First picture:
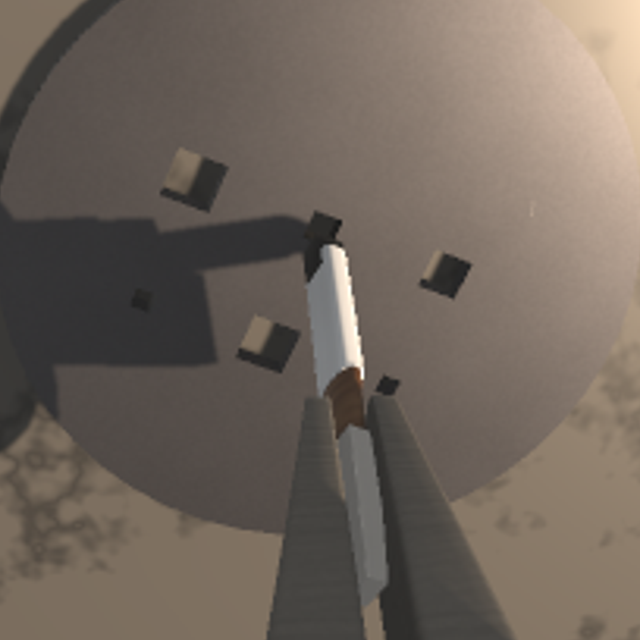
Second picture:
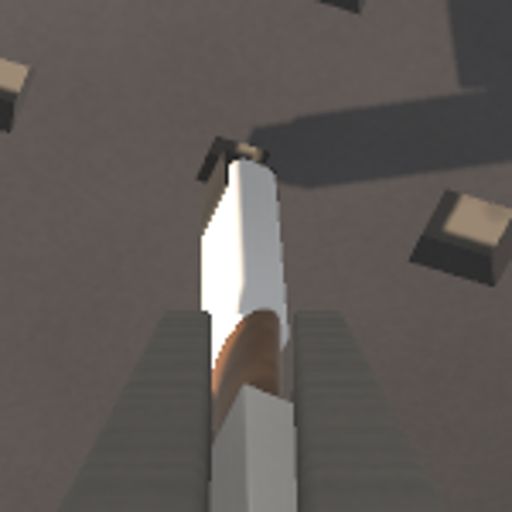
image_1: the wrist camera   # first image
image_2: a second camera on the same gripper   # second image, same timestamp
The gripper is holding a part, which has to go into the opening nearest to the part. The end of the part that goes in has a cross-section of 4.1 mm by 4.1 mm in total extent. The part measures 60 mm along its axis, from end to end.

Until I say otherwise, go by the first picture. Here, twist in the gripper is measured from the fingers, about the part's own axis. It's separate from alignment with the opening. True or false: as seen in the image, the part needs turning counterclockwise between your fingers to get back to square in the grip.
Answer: True
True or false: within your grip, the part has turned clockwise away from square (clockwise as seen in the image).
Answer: True
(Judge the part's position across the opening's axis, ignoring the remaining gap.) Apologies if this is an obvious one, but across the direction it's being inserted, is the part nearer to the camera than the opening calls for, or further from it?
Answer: further
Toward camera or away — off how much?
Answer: 0.9 mm away from the camera.
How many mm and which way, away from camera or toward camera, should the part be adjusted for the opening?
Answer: 0.9 mm toward the camera.
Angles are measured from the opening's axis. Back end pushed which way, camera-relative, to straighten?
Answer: Toward the camera.
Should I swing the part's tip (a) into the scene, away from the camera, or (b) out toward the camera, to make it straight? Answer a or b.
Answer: a
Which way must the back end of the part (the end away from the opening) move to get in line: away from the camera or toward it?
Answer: Toward it
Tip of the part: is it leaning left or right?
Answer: Right.
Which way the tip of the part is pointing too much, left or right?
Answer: It points too much to the right.
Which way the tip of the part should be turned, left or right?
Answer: It should be turned to the left.
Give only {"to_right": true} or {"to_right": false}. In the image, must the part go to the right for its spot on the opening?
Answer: {"to_right": true}
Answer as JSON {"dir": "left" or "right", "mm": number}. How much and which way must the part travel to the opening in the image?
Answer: {"dir": "right", "mm": 0.7}
